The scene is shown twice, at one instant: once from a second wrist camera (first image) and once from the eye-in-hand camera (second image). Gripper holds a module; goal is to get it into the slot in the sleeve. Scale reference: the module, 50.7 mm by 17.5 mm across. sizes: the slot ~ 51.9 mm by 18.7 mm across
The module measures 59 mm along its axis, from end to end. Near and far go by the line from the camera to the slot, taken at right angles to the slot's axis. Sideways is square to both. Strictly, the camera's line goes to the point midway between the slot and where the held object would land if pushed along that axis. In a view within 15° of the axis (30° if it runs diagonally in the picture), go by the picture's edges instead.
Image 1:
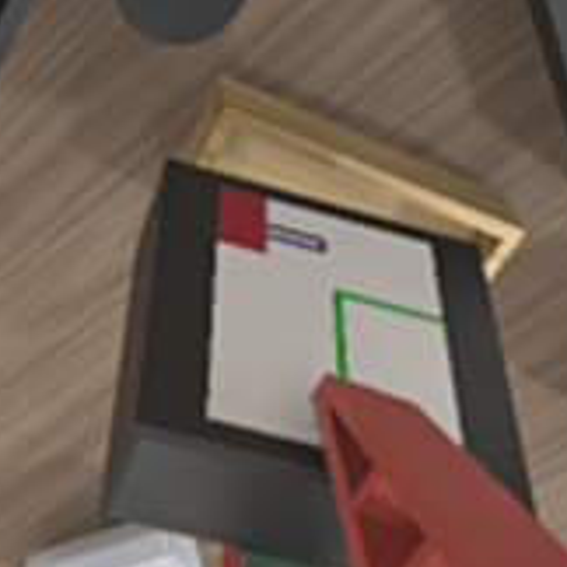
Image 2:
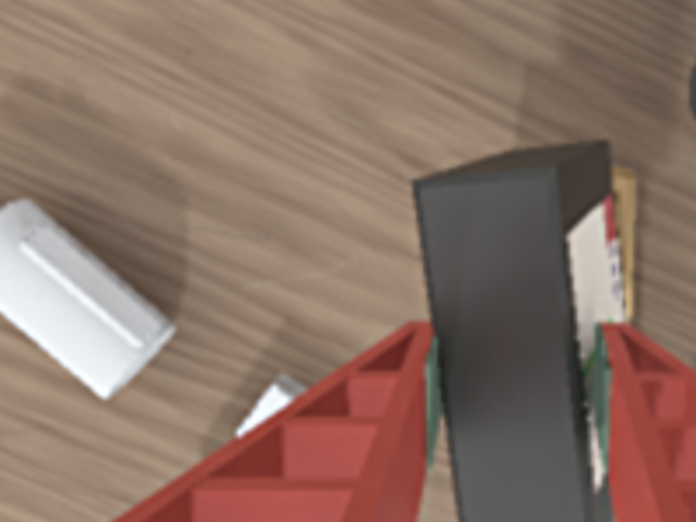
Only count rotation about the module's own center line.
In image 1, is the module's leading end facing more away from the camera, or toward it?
Away

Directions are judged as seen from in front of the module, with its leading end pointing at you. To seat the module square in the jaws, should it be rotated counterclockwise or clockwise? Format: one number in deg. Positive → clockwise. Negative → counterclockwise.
-7
